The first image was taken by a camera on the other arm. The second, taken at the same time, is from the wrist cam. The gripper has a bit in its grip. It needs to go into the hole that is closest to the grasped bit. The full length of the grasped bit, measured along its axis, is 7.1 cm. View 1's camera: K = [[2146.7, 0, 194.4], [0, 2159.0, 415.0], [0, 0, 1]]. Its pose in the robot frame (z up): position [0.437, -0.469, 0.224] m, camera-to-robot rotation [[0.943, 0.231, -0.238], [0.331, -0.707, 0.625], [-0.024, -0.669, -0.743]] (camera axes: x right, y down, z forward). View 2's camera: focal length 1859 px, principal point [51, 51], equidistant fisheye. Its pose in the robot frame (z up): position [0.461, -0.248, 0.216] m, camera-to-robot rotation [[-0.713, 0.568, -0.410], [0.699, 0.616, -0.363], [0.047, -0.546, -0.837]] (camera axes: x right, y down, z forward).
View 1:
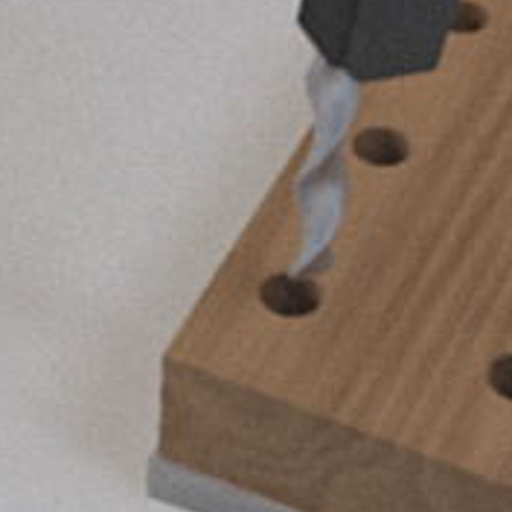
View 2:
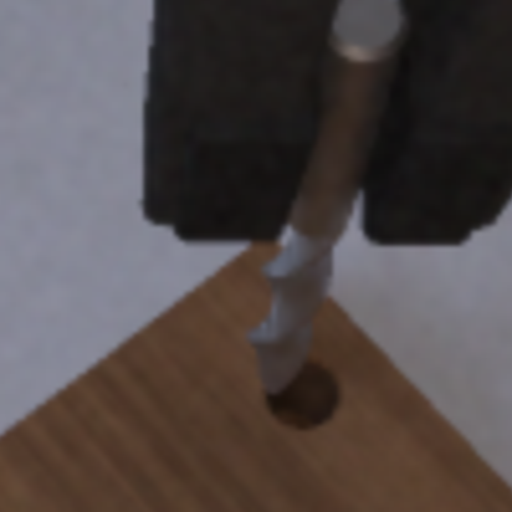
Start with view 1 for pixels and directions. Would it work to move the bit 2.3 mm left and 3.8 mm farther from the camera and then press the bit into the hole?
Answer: Yes. It's already straight, so go ahead.
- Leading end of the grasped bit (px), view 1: [311, 268]
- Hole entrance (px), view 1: [291, 292]
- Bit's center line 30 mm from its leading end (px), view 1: [332, 85]
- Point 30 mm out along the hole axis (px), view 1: [309, 117]
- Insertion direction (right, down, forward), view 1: [-0.04, 0.65, 0.76]
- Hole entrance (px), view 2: [303, 393]
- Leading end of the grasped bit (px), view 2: [271, 365]
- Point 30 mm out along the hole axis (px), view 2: [338, 286]
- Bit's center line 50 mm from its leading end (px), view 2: [330, 148]
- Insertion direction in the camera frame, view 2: [0.01, 0.51, 0.86]
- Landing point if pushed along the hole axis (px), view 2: [263, 392]
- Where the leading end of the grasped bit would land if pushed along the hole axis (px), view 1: [306, 315]

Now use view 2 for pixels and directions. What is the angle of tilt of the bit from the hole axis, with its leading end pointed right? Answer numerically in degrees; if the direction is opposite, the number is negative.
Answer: 0
